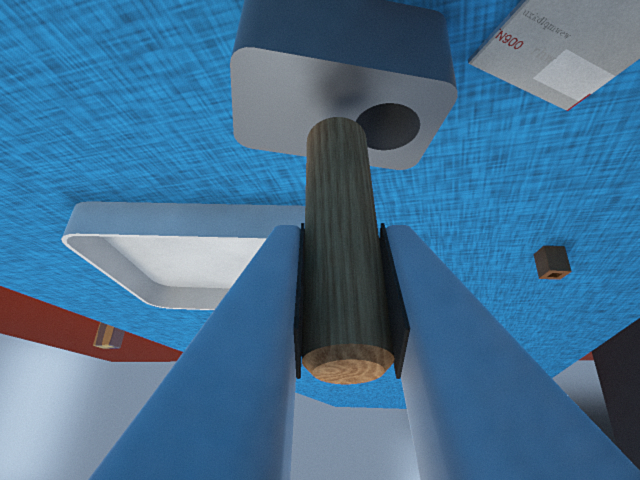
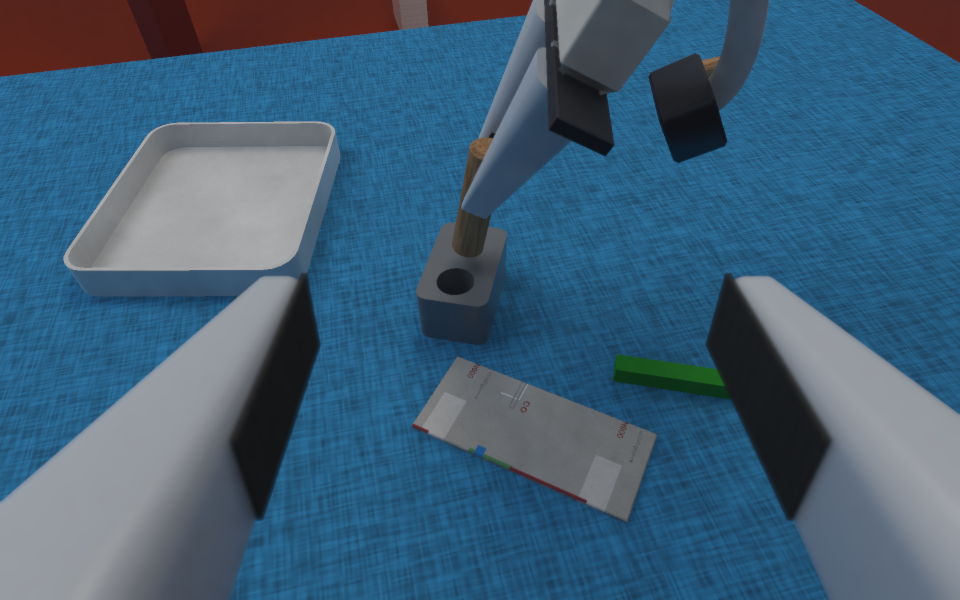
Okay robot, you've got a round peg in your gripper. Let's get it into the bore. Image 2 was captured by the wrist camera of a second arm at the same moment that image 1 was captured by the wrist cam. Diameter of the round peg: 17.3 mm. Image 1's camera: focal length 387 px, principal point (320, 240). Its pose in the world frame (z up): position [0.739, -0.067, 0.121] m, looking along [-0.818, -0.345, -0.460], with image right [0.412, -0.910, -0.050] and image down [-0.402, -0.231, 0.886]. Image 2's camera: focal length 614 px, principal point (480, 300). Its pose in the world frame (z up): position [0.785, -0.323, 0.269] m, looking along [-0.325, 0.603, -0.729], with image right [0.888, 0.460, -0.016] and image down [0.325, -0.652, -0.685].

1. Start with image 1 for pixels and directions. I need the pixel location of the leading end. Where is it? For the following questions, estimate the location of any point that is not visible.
(336, 138)
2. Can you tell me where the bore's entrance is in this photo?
(386, 128)
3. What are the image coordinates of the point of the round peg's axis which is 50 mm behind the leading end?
(343, 284)
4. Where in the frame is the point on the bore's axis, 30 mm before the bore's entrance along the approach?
(389, 208)
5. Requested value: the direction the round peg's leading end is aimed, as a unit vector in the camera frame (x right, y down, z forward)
[-0.01, -0.79, 0.61]
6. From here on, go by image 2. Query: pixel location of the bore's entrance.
(455, 281)
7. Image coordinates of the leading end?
(467, 248)
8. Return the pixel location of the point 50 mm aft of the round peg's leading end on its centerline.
(481, 177)
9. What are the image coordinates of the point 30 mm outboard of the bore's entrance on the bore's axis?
(452, 239)
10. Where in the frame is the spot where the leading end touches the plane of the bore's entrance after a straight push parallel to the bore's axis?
(467, 261)
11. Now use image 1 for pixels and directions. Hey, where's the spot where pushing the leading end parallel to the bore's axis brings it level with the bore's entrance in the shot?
(337, 113)
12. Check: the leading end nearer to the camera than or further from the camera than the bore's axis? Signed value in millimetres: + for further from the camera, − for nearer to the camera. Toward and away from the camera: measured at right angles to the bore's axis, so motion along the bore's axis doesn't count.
-7.1
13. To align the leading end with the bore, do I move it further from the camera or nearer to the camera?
Further
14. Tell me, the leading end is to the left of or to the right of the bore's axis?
Left
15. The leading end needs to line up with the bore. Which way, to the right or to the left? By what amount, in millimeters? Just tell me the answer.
Right, 15.3 mm
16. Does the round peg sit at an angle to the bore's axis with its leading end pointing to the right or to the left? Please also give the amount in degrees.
Left, 4 degrees
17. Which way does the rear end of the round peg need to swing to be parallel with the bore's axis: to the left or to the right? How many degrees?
Left, 4 degrees
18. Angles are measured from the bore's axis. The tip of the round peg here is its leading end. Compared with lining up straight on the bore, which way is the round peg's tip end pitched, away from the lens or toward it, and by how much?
Away from the lens, 10°
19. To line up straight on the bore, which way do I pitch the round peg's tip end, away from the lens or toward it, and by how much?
Toward the lens, 10°
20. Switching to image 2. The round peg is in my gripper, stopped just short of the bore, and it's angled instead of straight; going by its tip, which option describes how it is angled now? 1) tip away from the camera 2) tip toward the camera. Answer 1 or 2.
1
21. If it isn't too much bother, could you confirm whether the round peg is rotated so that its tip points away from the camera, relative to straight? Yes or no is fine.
Yes
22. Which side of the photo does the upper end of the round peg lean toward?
The right.
